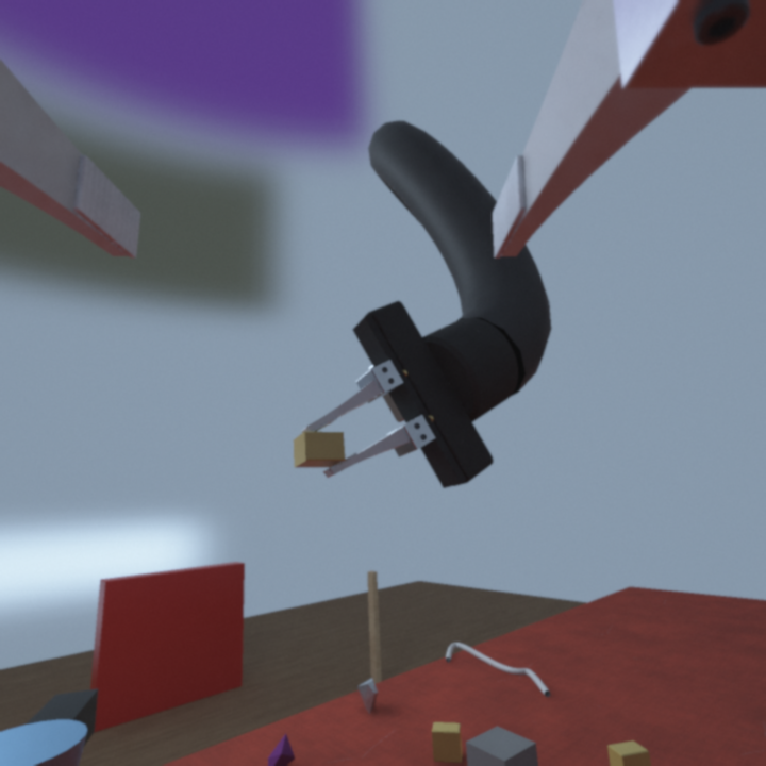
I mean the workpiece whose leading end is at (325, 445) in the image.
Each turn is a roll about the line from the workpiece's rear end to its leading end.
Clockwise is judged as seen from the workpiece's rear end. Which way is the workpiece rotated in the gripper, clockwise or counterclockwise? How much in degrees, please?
counterclockwise, 28°
